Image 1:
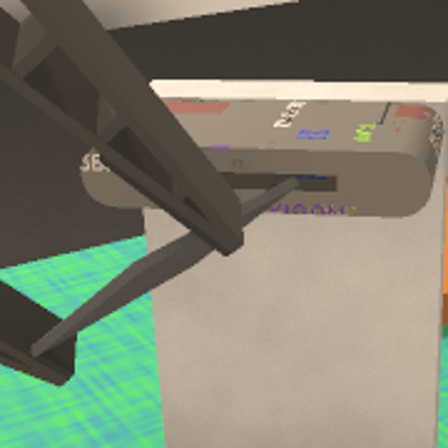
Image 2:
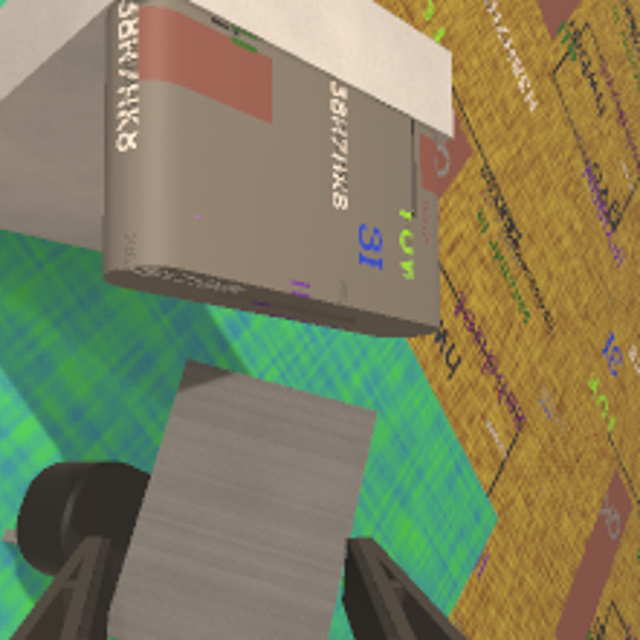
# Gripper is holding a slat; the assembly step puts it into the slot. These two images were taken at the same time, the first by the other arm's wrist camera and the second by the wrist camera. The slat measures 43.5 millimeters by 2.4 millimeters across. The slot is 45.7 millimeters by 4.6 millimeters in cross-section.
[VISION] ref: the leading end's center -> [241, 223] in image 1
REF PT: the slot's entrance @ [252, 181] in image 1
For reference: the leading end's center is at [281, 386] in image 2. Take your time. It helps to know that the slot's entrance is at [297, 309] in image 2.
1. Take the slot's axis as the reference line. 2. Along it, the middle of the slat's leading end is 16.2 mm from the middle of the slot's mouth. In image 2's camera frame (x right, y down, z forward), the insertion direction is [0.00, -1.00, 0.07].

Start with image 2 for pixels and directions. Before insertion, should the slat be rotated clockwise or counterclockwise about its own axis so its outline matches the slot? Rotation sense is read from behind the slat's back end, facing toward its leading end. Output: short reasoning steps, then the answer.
Across its leading end, its midline runs from [187, 360] to [376, 412]
Matched to the slot, that would run from [211, 341] to [340, 425]
So it's rolled about 39° counterclockwise
Answer: Clockwise

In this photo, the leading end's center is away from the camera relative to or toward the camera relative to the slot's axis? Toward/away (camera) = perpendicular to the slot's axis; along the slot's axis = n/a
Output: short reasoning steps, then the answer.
Image 2: leading end at [281, 386], slot at [297, 309]
Image 1: leading end at [241, 223], slot at [252, 181]
Let g be the gap along the axis, d the offset away from image 2's camera, and s the offset to the right in image 2
s ≈ -3.7 mm
In image 2 it looks 16.8 mm out along the axis: 0.98 g + 0.22 d = 16.8
In image 1 it looks 3.8 mm across the axis (right is positive): 0.99 d + 0.15 s = 3.8
Solving: g = 16.2 mm, d = 4.4 mm
Answer: Away

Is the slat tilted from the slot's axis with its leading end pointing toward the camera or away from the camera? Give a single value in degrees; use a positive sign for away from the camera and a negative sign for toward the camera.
16

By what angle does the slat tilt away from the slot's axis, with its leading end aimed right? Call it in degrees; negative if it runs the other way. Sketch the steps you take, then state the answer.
Leading end at [281, 386]
50 mm back along its center line: [222, 609]
If it were straight, that would be at [282, 615]
The difference has a component of 57.1 px left
At about 4.76 px/mm, that's 57.1 / 4.76 = 12.0 mm
Its back end leans asin(12.0 / 50) = 14° that way, so its leading end points right
Answer: 14
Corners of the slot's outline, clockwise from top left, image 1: [169, 170], [337, 175], [337, 192], [170, 186]
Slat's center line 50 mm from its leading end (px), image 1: [115, 293]
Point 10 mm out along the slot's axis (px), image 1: [243, 193]
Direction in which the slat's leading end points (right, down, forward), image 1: [0.54, -0.38, 0.75]
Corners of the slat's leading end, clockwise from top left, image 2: [187, 358], [377, 411], [374, 414], [187, 362]
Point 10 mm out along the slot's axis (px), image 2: [297, 355]
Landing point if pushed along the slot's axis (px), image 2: [280, 314]
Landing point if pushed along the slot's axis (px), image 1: [255, 201]
